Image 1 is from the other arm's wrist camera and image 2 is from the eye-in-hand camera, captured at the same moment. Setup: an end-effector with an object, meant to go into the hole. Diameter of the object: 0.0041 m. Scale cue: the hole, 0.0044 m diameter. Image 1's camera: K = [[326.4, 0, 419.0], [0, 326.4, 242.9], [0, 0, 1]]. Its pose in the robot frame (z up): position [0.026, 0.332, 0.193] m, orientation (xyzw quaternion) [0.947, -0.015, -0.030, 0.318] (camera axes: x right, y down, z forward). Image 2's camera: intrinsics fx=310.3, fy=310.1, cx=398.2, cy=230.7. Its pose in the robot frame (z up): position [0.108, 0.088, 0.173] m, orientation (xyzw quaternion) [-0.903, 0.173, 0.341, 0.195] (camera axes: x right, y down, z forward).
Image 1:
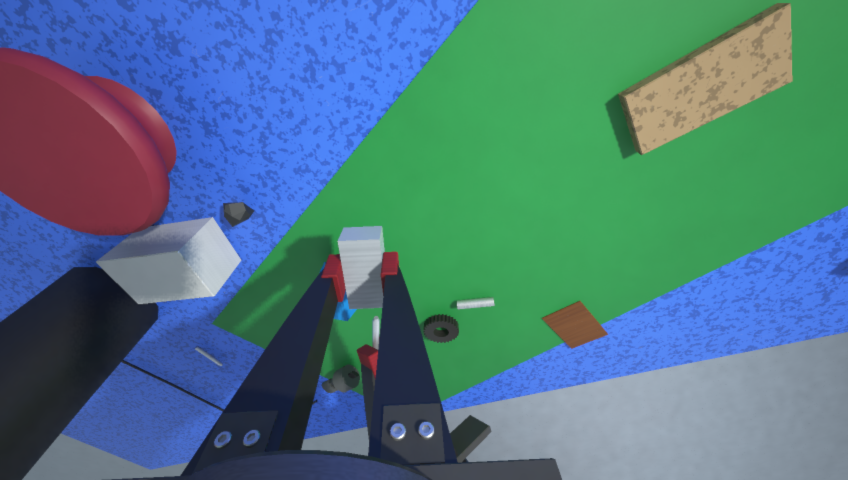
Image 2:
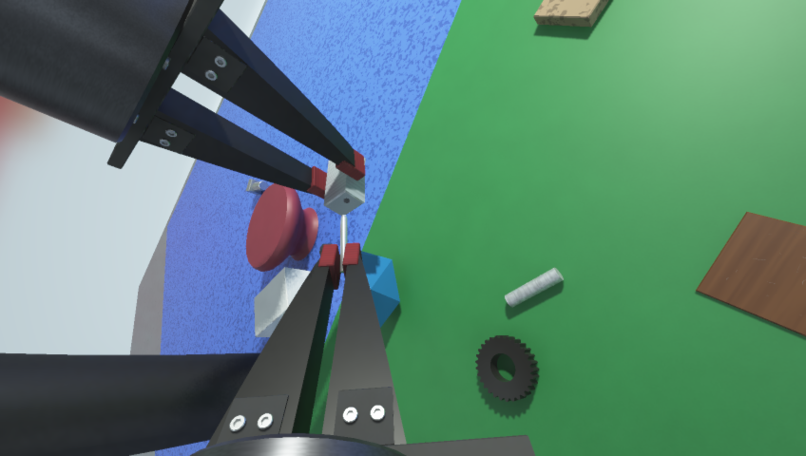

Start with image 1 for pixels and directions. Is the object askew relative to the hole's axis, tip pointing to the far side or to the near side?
near side

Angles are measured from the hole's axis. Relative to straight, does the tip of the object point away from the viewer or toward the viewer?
toward

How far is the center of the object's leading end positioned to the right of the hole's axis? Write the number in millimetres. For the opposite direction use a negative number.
-1

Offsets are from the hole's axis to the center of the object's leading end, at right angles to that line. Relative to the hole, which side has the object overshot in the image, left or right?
Left

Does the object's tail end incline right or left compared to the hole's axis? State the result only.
left

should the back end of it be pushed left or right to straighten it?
right
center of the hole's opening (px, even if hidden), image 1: [376, 301]
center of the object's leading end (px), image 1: [376, 317]
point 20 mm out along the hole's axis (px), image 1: [380, 329]
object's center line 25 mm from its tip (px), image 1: [375, 344]
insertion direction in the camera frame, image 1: [-0.04, -0.89, -0.45]
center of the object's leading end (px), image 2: [344, 215]
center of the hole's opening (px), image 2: [346, 200]
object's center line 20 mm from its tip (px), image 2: [343, 247]
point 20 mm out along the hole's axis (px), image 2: [345, 227]
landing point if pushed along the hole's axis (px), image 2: [344, 201]
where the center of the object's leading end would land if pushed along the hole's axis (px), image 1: [374, 302]
